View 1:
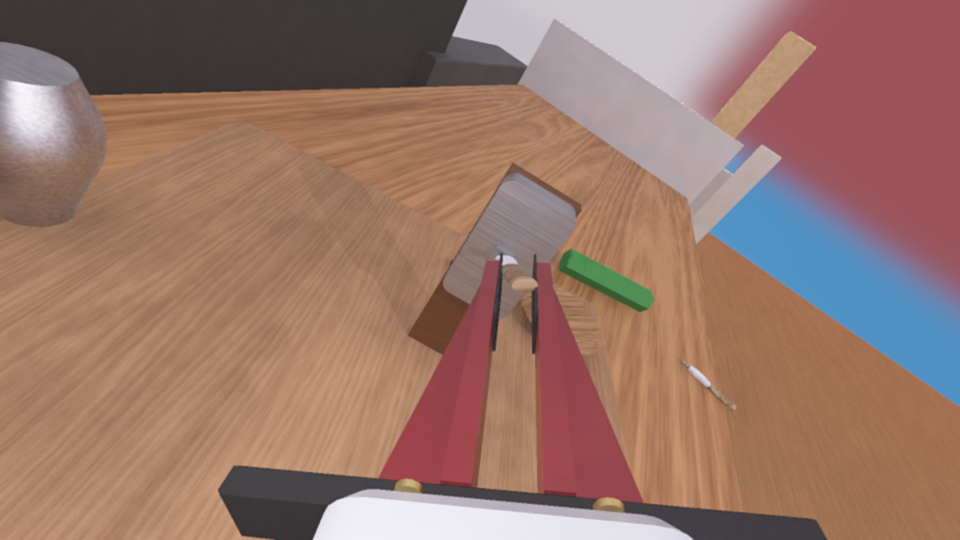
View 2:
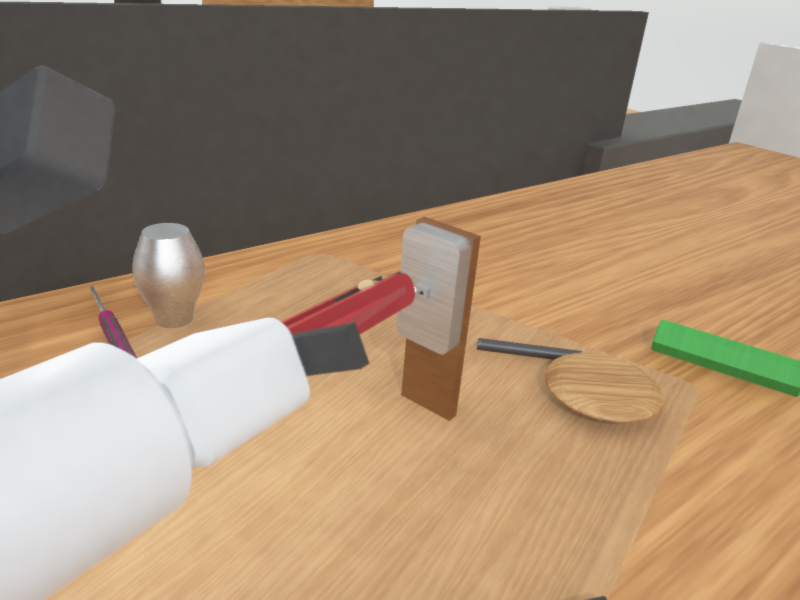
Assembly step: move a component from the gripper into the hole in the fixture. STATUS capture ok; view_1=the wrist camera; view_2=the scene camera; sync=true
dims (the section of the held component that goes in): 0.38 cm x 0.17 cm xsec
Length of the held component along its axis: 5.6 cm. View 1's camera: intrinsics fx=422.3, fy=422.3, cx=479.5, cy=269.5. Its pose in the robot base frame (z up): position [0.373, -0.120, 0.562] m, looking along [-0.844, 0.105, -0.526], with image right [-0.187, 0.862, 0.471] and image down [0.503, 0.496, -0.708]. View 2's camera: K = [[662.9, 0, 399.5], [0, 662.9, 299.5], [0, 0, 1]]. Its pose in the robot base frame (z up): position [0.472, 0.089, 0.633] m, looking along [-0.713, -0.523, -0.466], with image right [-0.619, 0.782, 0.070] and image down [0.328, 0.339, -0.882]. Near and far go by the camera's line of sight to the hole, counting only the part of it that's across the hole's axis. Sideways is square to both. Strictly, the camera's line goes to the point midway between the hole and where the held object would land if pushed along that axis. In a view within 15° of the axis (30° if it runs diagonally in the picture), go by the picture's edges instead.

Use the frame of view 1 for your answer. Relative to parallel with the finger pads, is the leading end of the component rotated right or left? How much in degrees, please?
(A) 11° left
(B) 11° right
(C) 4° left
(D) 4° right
A

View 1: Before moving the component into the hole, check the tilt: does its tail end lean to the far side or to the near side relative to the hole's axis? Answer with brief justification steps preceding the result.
Leading end at (499, 256)
50 mm back along its center line: (521, 281)
If it were straight, that would be at (477, 322)
The difference has a component of 44.5 px to the near side
At about 2.33 px/mm, that's 44.5 / 2.33 = 19.1 mm
Its tail end leans asin(19.1 / 50) = 22° that way, so its leading end points to the far side
Answer: near side

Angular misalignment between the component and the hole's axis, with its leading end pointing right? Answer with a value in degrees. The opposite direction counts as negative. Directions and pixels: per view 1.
-11

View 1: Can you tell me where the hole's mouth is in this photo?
(501, 257)

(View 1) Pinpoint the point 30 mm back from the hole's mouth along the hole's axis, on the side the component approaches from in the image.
(490, 293)

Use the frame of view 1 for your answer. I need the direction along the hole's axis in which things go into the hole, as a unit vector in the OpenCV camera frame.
[0.19, -0.50, 0.84]

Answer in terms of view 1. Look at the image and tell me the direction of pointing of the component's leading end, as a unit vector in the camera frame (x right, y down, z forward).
[-0.10, -0.20, 0.97]

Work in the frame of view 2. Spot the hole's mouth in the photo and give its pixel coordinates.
(420, 292)

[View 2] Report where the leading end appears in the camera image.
(417, 291)

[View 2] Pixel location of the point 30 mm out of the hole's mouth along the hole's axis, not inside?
(385, 310)

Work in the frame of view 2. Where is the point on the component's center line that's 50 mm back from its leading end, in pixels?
(372, 285)

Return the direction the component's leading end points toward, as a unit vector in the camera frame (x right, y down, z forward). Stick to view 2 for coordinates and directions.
[0.46, 0.04, 0.89]

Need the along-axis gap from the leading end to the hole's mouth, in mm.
0.8 mm

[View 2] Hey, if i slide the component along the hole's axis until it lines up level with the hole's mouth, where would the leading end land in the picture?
(418, 291)

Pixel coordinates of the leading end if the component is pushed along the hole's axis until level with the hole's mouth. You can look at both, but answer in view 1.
(499, 255)

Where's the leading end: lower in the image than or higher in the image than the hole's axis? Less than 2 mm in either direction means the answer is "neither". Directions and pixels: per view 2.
neither

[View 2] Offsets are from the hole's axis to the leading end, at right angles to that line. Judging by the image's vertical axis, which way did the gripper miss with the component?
Up
